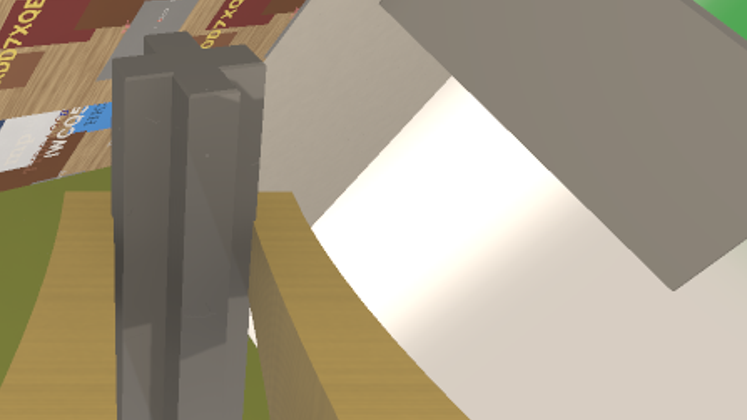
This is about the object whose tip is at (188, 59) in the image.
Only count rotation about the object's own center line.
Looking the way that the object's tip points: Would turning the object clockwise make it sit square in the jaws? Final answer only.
No
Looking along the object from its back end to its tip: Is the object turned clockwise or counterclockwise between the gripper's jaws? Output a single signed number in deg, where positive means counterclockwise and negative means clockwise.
-14
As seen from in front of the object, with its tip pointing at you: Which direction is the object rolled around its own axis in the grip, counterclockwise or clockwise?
Counterclockwise
